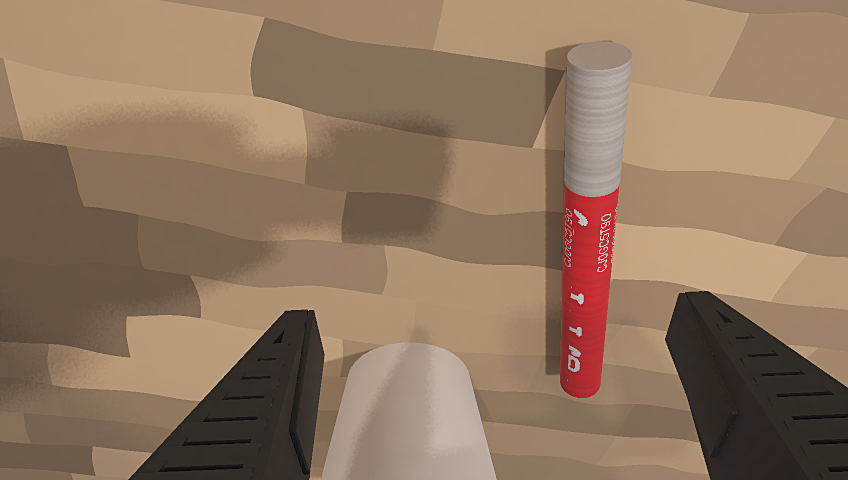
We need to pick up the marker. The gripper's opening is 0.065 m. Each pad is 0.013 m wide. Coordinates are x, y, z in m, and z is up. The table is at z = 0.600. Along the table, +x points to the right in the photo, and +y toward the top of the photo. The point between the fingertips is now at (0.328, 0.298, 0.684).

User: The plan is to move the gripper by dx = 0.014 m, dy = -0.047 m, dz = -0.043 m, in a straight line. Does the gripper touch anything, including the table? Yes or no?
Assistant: No

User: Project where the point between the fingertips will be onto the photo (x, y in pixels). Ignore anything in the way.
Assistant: (514, 320)

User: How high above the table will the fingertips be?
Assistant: 0.041 m

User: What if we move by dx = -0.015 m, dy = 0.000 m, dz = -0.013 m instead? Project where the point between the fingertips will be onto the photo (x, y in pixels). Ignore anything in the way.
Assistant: (415, 276)

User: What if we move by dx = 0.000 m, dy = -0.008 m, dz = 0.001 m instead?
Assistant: (492, 355)
